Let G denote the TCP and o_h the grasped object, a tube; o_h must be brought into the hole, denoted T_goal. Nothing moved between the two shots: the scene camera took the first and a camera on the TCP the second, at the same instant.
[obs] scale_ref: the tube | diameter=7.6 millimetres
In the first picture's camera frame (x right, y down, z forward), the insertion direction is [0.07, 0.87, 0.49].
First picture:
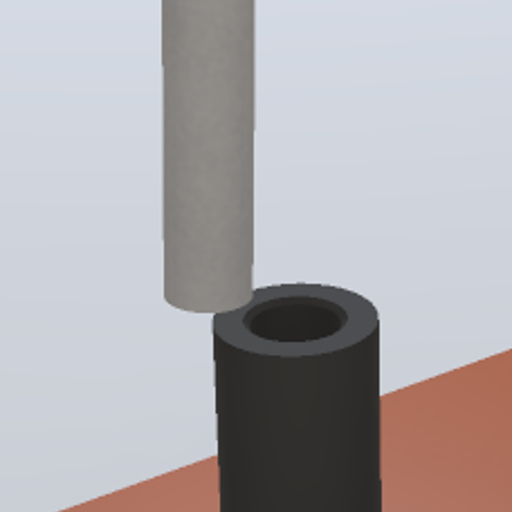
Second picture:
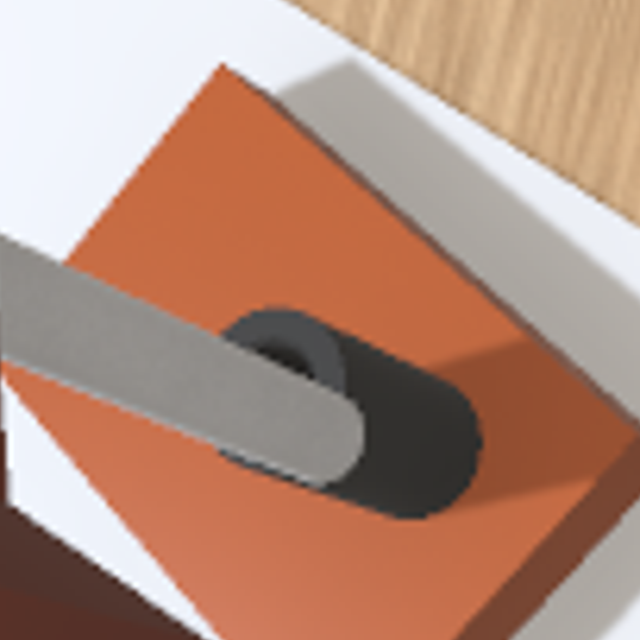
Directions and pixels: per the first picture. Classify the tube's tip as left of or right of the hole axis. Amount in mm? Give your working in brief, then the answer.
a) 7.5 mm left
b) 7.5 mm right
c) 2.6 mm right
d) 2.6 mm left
Tip at (208, 294), hole at (295, 319)
Gap along the axis ≈ 6.1 mm
Pushed straight in, it lands at (210, 358)
Its miss has a component of 85.7 px left
Scale that way ≈ 11.49 px/mm
Offset = 85.7 / 11.49 = 7.5 mm
=> a
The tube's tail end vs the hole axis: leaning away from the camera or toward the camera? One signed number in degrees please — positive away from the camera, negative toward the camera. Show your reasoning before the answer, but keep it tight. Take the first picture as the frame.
If it were straight, the tube would be seen about 64° from end-on
It's seen about 65° from end-on
Its tail end leans 65 - 64 = 1° away from the camera, so its tip points toward the camera
=> 1
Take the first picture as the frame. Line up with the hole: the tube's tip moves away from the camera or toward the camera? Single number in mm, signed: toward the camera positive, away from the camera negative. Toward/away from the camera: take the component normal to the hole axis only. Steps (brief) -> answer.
The first picture: tip at (208, 294), hole at (295, 319)
The second picture: tip at (322, 437), hole at (269, 388)
Let g be the gap along the axis, d the offset away from the first picture's camera, and s the offset to the right in the first picture
s ≈ -7.5 mm
In the first picture it looks 2.4 mm out along the axis: 0.9 g + 0.44 d + 0.01 s = 2.4
In the second picture it looks 2.1 mm across the axis (down is positive): 0.57 d - 0.82 s = 2.1
Solving: g = 6.2 mm, d = -7.1 mm
=> -7.1
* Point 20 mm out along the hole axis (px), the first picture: (289, 108)
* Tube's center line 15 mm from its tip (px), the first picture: (208, 131)
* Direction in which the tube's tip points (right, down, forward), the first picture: [0.03, 0.87, 0.49]
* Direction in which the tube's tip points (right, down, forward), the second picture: [0.63, 0.29, 0.72]
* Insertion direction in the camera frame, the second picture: [0.62, 0.25, 0.75]
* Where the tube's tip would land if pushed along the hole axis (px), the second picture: (355, 450)
